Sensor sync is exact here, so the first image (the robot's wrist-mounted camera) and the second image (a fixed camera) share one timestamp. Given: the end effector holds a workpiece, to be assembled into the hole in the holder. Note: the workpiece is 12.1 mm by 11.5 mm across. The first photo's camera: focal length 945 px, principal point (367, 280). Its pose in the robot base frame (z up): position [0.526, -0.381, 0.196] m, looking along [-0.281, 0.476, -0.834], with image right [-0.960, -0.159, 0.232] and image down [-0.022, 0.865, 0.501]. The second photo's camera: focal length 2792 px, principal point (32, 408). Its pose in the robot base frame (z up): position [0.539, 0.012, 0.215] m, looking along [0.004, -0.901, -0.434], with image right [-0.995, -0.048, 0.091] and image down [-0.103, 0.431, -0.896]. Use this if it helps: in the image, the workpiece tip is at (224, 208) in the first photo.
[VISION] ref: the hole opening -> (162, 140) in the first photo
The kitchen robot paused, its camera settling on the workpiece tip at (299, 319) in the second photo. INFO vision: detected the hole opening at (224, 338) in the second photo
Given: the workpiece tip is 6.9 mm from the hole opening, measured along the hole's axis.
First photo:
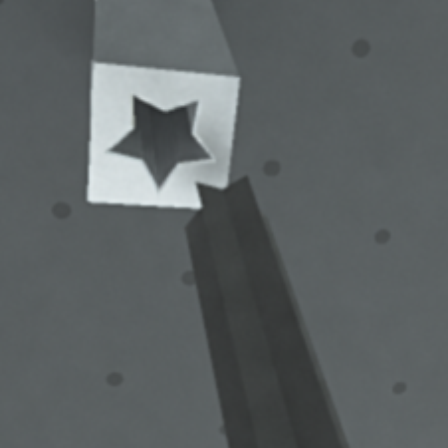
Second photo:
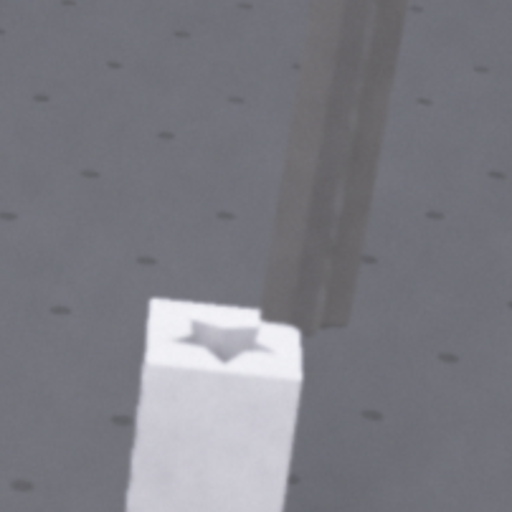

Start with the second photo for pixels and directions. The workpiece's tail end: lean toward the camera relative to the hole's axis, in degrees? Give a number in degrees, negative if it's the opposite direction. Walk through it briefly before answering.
If it were straight, the workpiece would be seen about 67° from end-on
It's seen about 66° from end-on
Its tail end leans 67 - 66 = 1° toward the camera, so its leading end points away from the camera
=> 1

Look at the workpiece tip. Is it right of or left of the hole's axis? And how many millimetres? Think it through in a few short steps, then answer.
Leading end at (299, 319), hole at (224, 338)
Gap along the axis ≈ 6.9 mm
Pushed straight in, it lands at (292, 367)
Its miss has a component of 71.4 px right
Scale that way ≈ 7.6 px/mm
Offset = 71.4 / 7.6 = 9.4 mm
=> 9.4 mm right

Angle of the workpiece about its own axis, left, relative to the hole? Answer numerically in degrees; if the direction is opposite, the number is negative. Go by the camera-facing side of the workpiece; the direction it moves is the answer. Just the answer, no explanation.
-12

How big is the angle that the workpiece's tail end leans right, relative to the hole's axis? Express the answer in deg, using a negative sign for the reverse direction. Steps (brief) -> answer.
Leading end at (299, 319)
30 mm back along its center line: (337, 103)
If it were straight, that would be at (331, 101)
The difference has a component of 6.2 px right
At about 8.03 px/mm, that's 6.2 / 8.03 = 0.8 mm
Its tail end leans asin(0.8 / 30) = 2° that way, so its leading end points left
=> 2

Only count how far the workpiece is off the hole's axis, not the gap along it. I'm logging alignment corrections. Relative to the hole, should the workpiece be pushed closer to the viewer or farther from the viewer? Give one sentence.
It should be pushed farther from the viewer.

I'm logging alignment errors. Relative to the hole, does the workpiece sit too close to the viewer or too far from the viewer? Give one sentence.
It sits too close to the viewer.
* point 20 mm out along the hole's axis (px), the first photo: (170, 199)
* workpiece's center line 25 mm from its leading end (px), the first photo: (250, 300)
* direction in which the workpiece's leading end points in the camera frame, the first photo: [-0.25, -0.52, 0.82]
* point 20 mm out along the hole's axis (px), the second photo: (243, 198)
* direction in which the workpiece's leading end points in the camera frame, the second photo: [-0.11, 0.89, 0.45]
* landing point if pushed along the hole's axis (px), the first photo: (219, 188)
